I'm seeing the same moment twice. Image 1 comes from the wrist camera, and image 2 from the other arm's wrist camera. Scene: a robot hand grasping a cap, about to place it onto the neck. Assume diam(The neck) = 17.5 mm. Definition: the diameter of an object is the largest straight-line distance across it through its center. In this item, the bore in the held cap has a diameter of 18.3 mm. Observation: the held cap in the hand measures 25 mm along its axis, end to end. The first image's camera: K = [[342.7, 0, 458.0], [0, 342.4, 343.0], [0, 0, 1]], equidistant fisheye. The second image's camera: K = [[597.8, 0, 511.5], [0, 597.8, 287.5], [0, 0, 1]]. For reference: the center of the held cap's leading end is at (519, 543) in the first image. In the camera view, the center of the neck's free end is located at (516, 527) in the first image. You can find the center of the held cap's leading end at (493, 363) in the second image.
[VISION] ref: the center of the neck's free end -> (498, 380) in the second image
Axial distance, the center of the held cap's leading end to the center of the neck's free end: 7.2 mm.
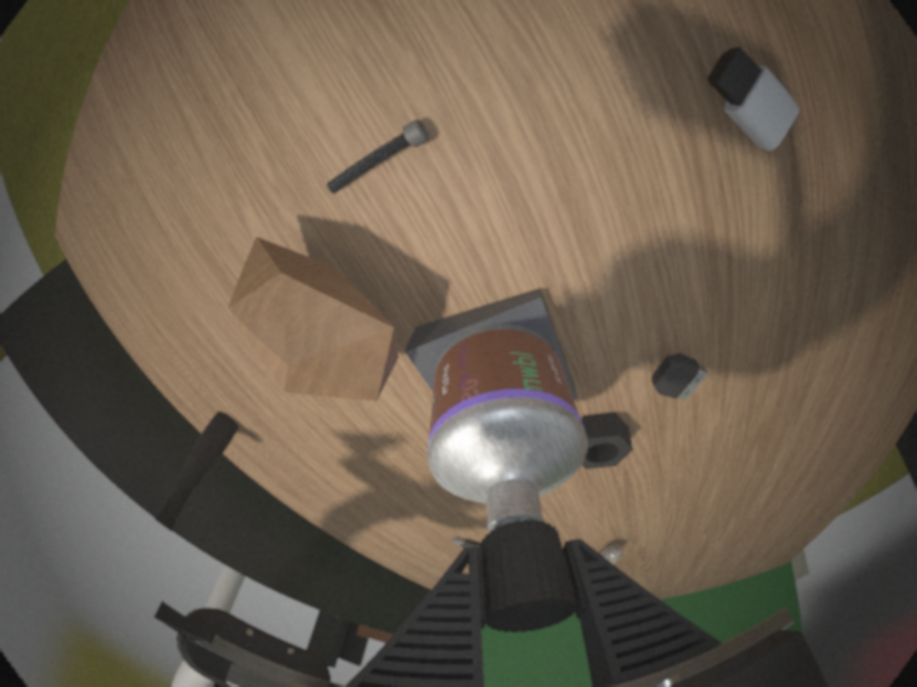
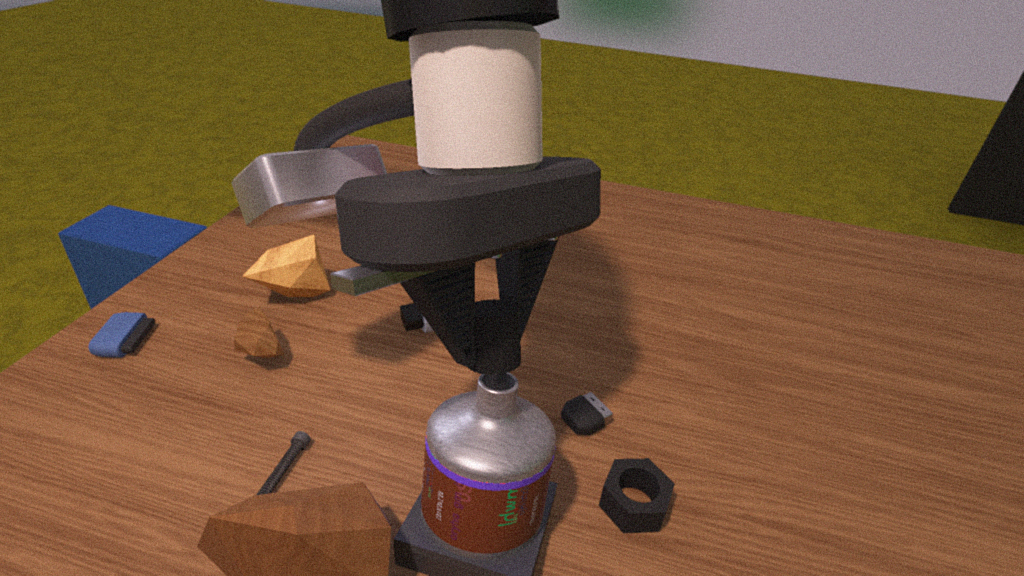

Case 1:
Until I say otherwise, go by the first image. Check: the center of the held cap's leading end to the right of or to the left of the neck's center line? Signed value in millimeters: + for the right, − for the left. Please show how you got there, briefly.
Leading end at (519, 543), neck at (516, 527)
Gap along the axis ≈ 7.2 mm
Pushed straight on, it lands at (517, 522)
Its miss has a component of 2.0 px to the right
Scale that way ≈ 3.25 px/mm
Offset = 2.0 / 3.25 = 0.6 mm
=> 0.6
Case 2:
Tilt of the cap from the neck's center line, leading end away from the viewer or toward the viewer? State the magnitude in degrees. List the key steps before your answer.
Leading end at (519, 543)
20 mm back along its center line: (529, 601)
If it were straight, that would be at (526, 606)
The difference has a component of 2.8 px toward the viewer
At about 0.7 px/mm, that's 2.8 / 0.7 = 4.0 mm
Its rear end leans asin(4.0 / 20) = 12° that way, so its leading end points away from the viewer
=> 12° away
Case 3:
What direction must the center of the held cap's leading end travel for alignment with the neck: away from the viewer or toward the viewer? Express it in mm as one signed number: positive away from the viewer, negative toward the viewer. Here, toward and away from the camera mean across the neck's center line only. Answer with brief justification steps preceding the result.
The first image: leading end at (519, 543), neck at (516, 527)
The second image: leading end at (493, 363), neck at (498, 380)
Let g be the gap along the axis, d the offset away from the first image's camera, and s the offset to the right in the first image
s ≈ 0.6 mm
In the first image it looks 5.0 mm out along the axis: 0.91 g + 0.42 d = 5.0
In the second image it looks -3.0 mm across the axis (right is positive): 0.88 d + 0.47 s = -3.0
Solving: g = 7.2 mm, d = -3.7 mm
=> 3.7
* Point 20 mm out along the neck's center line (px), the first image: (522, 586)
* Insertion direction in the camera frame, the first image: [0.00, -0.56, 0.83]
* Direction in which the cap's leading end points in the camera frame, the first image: [0.00, -0.38, 0.93]
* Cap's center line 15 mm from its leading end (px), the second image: (492, 330)
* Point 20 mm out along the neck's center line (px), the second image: (503, 340)
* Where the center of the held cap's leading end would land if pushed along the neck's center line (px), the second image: (492, 377)
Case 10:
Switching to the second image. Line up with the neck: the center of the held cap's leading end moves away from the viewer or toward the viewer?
Toward
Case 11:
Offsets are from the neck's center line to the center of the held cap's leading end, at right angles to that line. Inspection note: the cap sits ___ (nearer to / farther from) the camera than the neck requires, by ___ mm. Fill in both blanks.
Farther from, 2.3 mm
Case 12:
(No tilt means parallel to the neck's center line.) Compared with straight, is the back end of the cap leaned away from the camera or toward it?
Away from the camera
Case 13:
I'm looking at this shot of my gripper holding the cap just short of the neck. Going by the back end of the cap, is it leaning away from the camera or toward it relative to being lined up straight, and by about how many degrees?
Away from the camera, 8°
